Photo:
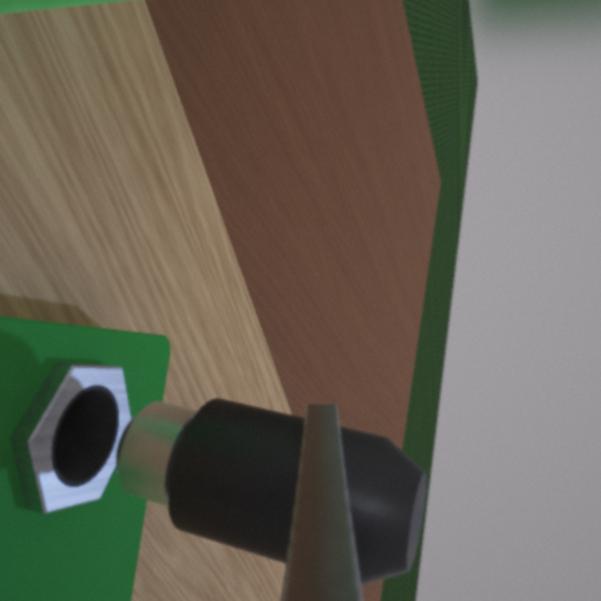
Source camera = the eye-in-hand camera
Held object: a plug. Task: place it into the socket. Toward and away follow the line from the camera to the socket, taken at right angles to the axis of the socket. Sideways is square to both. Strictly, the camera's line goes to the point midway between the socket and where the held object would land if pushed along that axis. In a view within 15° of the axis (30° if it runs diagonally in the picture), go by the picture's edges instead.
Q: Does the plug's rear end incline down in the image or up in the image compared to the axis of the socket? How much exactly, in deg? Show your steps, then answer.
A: Tip at x=135, y=444
50 mm back along its center line: x=405, y=517
If it were straight, that would be at x=405, y=494
The difference has a component of 23.0 px down in the image
At about 7.0 px/mm, that's 23.0 / 7.0 = 3.3 mm
Its rear end leans asin(3.3 / 50) = 4° that way, so its tip points up in the image
=> 4 degrees down

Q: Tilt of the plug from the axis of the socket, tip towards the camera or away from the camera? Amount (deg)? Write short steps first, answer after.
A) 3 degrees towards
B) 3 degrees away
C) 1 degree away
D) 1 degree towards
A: If it were straight, the plug would be seen about 57° from end-on
It's seen about 60° from end-on
Its rear end leans 60 - 57 = 3° away from the camera, so its tip points towards the camera
=> A

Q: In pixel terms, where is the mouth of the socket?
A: x=87, y=434

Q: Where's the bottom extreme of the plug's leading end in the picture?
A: x=124, y=477

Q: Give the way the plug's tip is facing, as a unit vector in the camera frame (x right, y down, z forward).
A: [-0.94, -0.11, 0.32]

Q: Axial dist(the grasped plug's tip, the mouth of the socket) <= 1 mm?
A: No

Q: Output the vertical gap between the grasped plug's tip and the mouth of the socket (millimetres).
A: 10.8

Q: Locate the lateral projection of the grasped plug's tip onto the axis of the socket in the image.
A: x=135, y=443

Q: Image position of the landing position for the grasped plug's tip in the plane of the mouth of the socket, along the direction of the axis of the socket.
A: x=87, y=435

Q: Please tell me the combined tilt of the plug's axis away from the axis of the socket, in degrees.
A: 5
